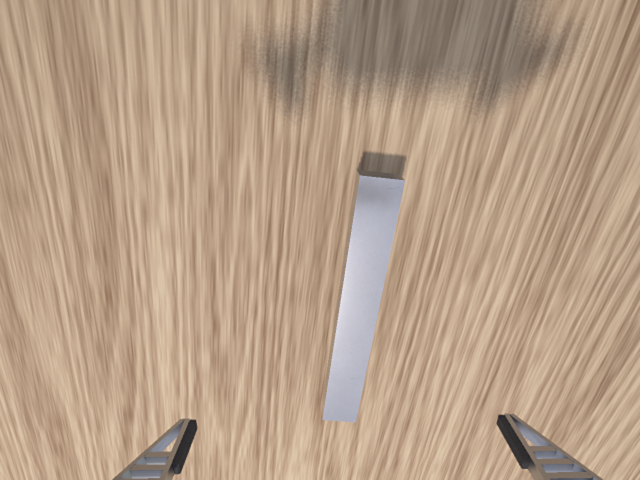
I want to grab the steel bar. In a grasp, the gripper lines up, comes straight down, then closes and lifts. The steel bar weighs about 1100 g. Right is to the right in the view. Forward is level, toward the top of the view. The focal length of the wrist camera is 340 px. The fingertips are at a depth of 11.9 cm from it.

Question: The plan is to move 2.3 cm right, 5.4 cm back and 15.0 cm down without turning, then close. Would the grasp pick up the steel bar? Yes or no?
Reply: Yes

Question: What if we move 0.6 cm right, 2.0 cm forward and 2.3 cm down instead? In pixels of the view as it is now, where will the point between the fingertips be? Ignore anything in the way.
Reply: (359, 332)

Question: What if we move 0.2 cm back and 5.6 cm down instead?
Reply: (338, 326)

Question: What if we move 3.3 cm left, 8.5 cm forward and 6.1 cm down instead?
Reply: (263, 149)

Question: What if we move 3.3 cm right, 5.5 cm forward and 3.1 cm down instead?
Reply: (431, 241)

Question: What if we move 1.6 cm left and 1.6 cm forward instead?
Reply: (299, 385)

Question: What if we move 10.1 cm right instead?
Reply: (633, 419)

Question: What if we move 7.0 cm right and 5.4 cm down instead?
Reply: (479, 326)
